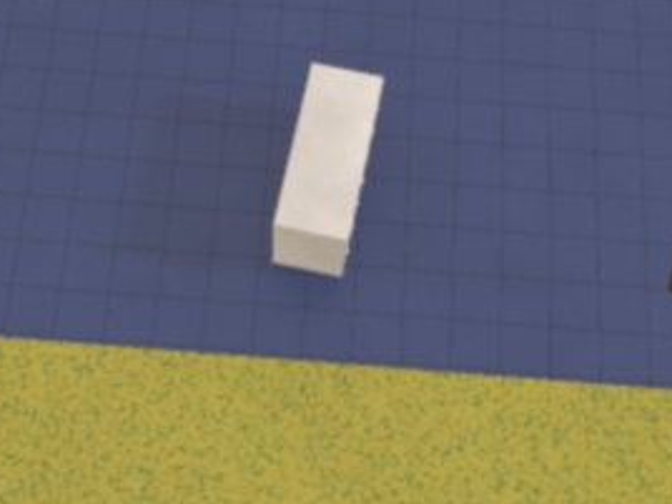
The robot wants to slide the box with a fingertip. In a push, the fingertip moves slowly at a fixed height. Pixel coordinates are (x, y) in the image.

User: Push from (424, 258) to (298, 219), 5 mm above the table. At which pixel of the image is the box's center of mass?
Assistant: (327, 171)

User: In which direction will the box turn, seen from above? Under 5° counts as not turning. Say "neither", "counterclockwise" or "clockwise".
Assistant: clockwise
